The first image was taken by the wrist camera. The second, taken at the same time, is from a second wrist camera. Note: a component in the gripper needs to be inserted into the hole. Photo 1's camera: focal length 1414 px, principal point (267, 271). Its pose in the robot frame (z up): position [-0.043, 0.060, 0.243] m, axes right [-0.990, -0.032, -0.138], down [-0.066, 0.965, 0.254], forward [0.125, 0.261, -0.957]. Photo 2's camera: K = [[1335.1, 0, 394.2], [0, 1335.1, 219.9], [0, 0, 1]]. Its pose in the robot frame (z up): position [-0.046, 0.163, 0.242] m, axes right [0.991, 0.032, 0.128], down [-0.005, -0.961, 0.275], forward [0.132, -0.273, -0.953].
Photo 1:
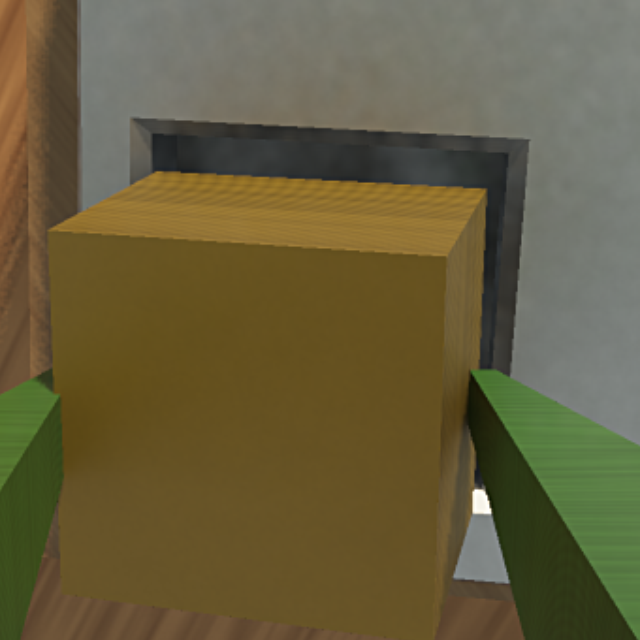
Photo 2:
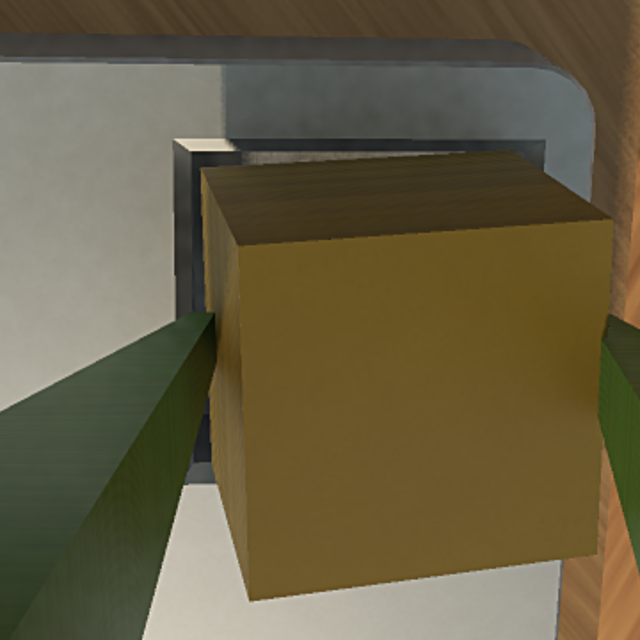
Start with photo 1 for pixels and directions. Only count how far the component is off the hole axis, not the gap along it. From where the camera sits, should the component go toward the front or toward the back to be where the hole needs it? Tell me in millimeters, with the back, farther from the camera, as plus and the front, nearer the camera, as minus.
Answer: -1.7 mm
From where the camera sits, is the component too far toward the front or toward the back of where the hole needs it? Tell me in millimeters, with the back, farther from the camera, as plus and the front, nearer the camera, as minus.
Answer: +1.7 mm
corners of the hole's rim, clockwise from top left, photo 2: (190, 155), (528, 155), (510, 460), (193, 470)
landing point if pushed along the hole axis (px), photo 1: (317, 334)
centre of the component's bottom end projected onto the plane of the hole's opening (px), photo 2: (358, 301)
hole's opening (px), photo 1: (318, 319)
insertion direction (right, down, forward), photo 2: [-0.13, -0.28, 0.95]
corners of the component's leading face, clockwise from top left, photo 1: (156, 171), (486, 188), (473, 511), (162, 477)
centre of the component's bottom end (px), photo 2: (361, 308)
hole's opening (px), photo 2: (358, 315)
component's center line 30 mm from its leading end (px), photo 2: (429, 410)
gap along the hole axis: 2.5 mm
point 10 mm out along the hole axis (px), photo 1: (308, 346)
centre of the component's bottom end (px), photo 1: (314, 341)
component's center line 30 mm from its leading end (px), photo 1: (241, 435)
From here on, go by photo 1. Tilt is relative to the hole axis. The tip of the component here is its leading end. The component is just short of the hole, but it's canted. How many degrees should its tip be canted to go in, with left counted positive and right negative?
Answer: +7°
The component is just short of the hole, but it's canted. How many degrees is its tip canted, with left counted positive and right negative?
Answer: -7°
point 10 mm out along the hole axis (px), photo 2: (367, 345)
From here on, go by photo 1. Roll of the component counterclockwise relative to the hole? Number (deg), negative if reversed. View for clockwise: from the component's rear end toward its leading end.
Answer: 2
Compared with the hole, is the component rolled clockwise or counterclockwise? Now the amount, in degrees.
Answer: counterclockwise, 2 degrees
